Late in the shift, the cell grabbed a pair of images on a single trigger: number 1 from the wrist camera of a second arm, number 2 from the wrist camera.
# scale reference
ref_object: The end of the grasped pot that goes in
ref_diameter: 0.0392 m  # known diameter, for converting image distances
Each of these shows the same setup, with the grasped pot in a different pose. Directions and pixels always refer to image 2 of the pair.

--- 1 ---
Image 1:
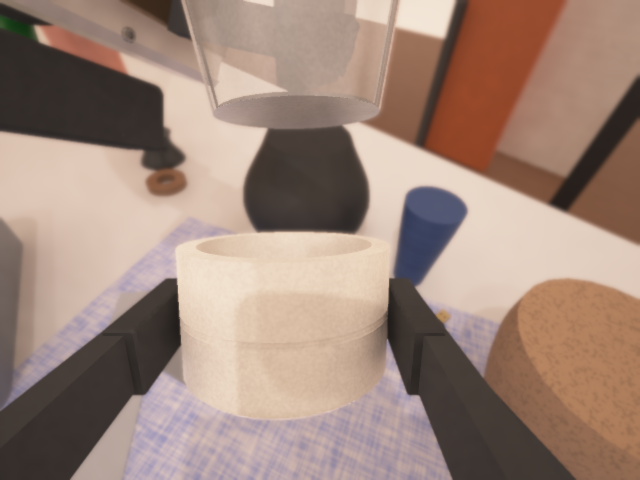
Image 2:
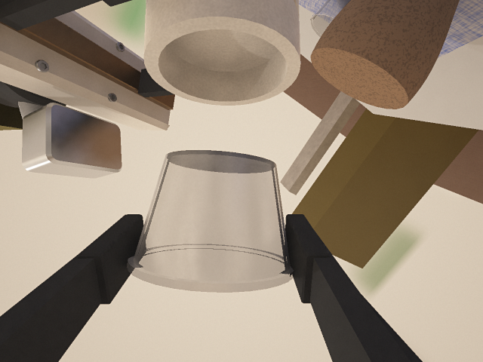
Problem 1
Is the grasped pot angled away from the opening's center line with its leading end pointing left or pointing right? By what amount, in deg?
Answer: 4° right
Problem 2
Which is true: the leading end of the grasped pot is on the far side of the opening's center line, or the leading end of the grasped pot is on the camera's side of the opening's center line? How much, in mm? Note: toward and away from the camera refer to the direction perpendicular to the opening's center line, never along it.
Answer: 4.2 mm to the far side
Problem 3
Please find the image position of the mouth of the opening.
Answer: (223, 74)
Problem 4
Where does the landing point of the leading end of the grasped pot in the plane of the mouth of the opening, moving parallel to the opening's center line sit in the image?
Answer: (222, 80)
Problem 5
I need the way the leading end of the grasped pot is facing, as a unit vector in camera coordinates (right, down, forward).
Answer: [0.07, -0.99, 0.10]

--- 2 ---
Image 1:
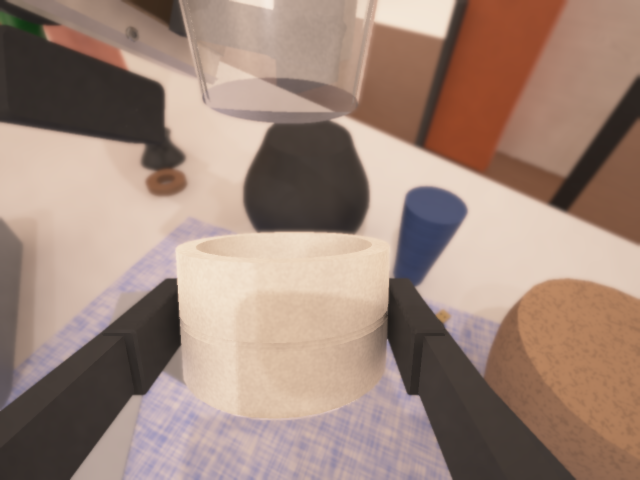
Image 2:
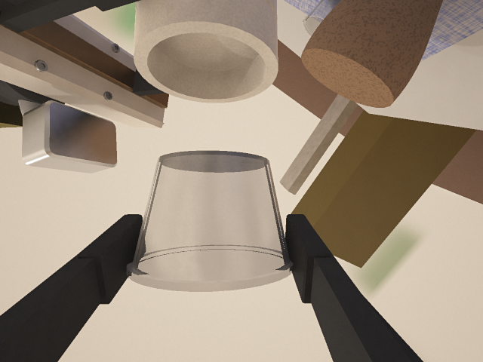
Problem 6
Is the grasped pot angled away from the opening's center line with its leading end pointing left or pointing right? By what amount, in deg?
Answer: 0°
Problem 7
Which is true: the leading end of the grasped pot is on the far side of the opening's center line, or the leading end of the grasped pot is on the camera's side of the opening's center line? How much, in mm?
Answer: 2.8 mm to the camera's side
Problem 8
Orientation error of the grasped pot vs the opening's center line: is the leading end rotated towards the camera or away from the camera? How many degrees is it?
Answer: 0°
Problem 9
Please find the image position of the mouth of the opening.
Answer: (208, 73)
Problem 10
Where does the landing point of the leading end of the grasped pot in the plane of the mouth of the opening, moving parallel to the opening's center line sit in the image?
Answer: (215, 70)
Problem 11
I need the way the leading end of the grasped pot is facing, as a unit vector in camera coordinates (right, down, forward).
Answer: [0.00, -0.99, 0.10]
